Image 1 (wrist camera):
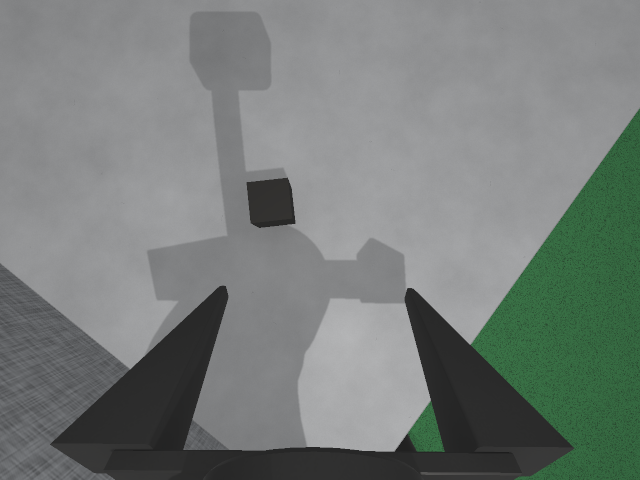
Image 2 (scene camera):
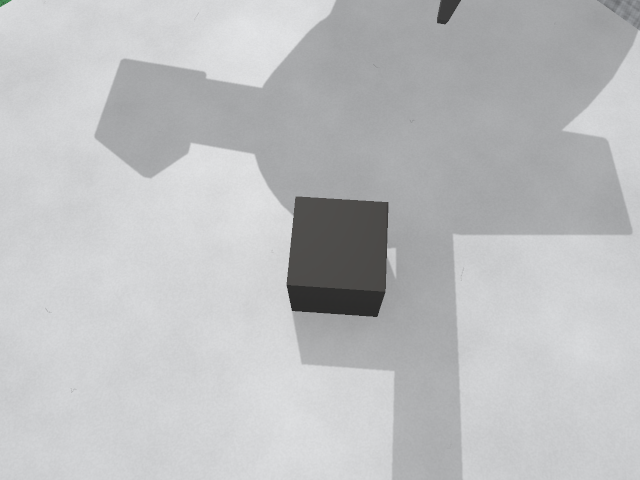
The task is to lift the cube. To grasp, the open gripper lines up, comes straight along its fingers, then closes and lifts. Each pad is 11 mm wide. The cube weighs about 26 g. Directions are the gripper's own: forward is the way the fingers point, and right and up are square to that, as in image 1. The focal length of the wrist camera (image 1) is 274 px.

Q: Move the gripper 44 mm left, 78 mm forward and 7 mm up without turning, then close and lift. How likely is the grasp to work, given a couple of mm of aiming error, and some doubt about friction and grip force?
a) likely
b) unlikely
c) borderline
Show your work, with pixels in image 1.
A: Open fingertips: (197, 212) and (329, 214)
Their height above the table: 10 mm
Way in: clear.
The fingers overlap it by 22 mm from their tips.
Width at the pads: 30 mm
Once gripped, the pads press on it head-on.
Weight: about 26 g
Center of mass: (272, 204)
The pads can hold that.
Answer: a

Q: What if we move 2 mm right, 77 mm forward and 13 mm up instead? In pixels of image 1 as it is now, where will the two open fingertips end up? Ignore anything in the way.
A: (253, 207) and (387, 210)

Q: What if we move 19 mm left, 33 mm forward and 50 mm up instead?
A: (193, 188) and (376, 191)
